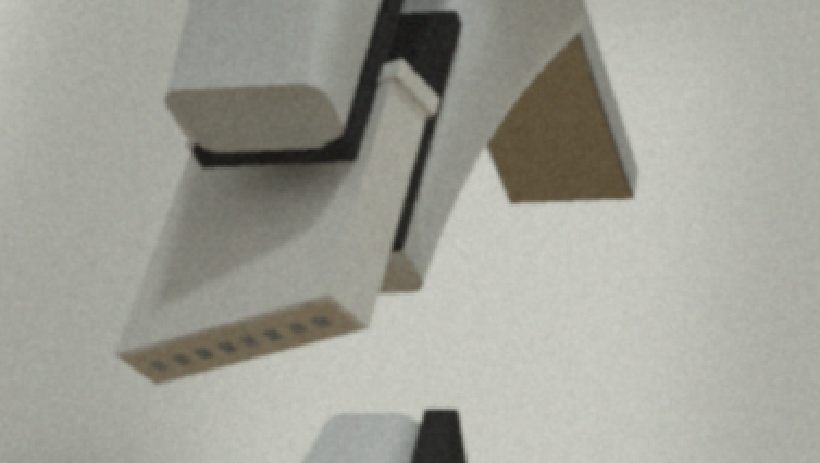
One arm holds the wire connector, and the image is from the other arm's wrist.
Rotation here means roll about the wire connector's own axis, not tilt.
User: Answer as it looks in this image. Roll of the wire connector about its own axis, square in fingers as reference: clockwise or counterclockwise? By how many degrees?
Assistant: Counterclockwise, 19°
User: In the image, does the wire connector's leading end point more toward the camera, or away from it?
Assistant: Toward
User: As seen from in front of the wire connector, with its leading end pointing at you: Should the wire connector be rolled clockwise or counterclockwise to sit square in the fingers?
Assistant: Clockwise
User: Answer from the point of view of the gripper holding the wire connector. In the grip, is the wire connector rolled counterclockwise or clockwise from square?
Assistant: Clockwise
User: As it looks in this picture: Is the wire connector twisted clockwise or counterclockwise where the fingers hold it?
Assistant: Counterclockwise
